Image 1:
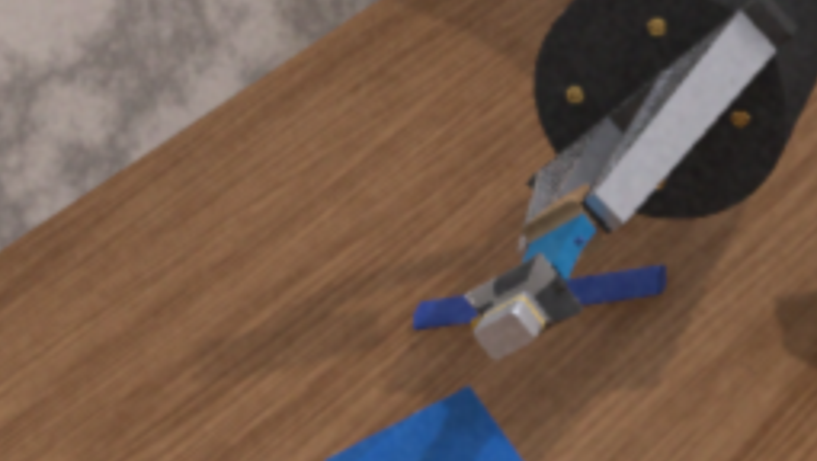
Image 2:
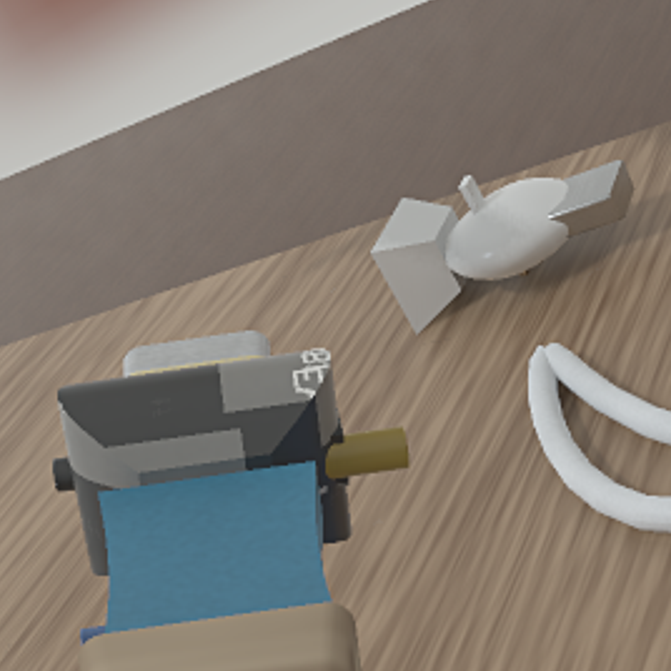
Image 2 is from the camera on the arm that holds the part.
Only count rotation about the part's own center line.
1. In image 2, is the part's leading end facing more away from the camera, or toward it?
Away

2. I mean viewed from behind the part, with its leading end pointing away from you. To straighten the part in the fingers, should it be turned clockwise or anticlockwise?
Clockwise

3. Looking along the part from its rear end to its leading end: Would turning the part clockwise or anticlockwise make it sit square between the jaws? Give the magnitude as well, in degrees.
8° clockwise

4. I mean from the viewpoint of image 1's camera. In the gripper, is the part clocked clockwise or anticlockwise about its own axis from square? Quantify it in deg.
8° clockwise
